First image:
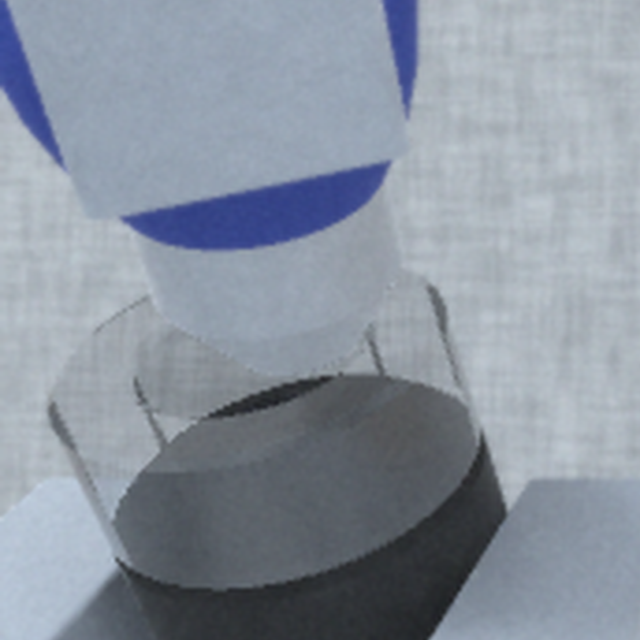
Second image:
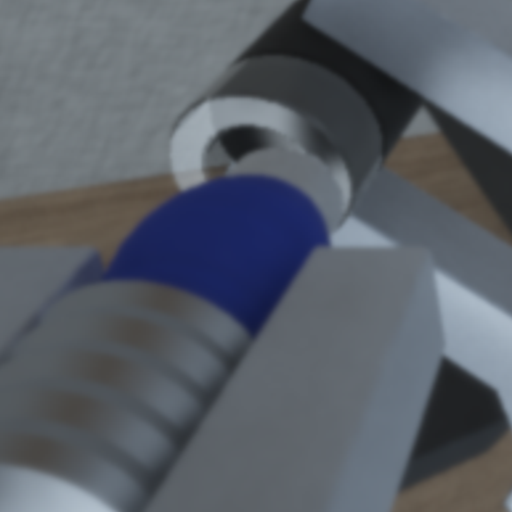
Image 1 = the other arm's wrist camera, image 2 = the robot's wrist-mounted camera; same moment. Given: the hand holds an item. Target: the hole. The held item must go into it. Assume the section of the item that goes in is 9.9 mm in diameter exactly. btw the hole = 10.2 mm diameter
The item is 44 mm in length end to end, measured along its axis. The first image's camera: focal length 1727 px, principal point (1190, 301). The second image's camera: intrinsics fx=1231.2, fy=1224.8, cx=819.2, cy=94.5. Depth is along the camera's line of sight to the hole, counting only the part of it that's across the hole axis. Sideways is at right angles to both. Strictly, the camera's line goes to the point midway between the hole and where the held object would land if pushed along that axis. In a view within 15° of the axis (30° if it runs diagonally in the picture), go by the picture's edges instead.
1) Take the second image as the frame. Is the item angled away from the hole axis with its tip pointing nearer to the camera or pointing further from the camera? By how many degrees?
Further, 5°

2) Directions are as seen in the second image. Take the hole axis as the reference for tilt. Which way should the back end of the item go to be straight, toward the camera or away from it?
Away from the camera, by 5°.

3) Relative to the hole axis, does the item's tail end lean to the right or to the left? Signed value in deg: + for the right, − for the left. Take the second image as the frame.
0

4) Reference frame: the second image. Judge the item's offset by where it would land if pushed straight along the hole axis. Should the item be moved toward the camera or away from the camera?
away from the camera

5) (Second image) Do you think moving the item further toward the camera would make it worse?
Yes
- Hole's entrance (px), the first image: (251, 347)
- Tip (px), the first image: (300, 341)
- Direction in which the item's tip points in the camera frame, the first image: [-0.08, 0.81, 0.59]
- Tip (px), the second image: (302, 175)
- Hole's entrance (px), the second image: (260, 174)
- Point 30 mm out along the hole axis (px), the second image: (74, 403)
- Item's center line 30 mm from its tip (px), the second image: (140, 396)
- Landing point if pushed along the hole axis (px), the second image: (315, 158)
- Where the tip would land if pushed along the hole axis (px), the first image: (319, 393)

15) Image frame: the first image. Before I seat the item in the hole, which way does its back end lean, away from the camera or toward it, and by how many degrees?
Toward the camera, by 3 degrees.

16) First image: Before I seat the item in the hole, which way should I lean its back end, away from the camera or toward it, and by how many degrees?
Away from the camera, by 3 degrees.

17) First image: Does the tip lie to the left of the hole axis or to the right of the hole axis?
Right

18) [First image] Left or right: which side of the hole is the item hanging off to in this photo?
right
